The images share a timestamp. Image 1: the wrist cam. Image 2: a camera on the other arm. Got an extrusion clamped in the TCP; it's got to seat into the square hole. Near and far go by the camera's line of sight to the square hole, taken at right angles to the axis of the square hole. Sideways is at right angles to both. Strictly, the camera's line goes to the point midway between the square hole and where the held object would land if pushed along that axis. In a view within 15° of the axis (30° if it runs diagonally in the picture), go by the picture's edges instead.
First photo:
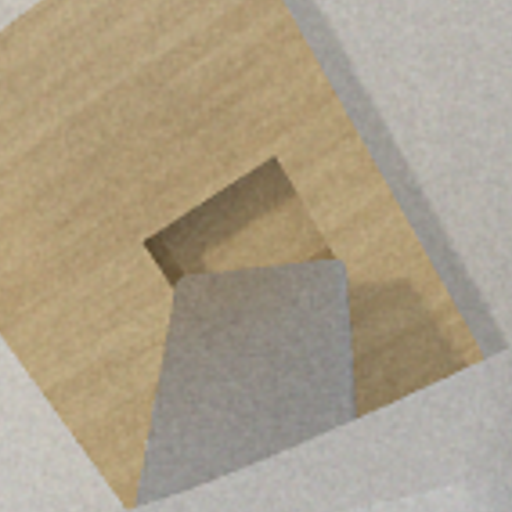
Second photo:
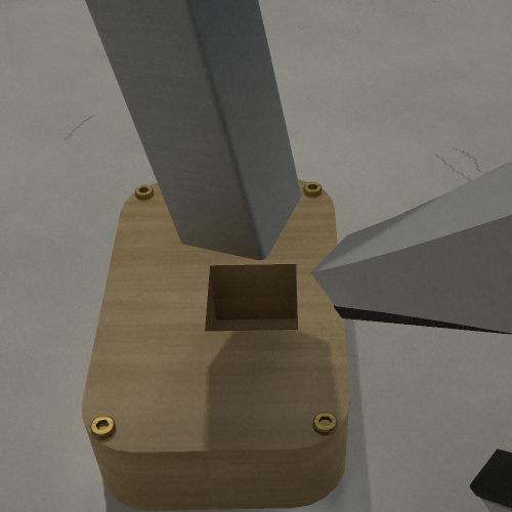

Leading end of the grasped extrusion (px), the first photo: (266, 343)
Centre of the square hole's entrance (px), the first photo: (246, 262)
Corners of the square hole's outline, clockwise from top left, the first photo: (142, 241), (274, 155), (350, 282), (219, 360)
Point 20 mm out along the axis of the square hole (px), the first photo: (258, 306)
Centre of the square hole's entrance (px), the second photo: (252, 296)
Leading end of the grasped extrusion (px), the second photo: (241, 217)
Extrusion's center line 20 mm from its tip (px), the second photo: (218, 143)
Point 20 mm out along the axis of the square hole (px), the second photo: (248, 233)
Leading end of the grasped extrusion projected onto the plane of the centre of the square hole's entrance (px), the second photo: (247, 304)
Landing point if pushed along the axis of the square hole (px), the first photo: (248, 280)
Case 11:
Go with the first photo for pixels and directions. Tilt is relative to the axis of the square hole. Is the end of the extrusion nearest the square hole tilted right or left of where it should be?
right
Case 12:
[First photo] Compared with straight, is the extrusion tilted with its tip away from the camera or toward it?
It's tilted with its tip toward the camera.
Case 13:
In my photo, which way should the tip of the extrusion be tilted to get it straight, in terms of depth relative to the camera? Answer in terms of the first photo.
Away from the camera
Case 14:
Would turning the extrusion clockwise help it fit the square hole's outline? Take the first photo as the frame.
No.
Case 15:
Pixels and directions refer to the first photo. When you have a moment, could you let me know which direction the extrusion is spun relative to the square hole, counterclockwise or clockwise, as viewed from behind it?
Clockwise
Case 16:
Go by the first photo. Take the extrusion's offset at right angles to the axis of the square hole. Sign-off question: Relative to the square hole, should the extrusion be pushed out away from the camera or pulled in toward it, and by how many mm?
In toward the camera, 2.6 mm
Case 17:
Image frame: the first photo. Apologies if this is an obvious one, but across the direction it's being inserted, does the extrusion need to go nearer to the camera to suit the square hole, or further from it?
nearer
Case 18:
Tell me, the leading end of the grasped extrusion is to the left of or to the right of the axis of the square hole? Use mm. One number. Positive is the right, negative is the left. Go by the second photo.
-1.2
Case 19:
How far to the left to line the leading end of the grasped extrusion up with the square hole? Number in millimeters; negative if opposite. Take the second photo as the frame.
-1.2
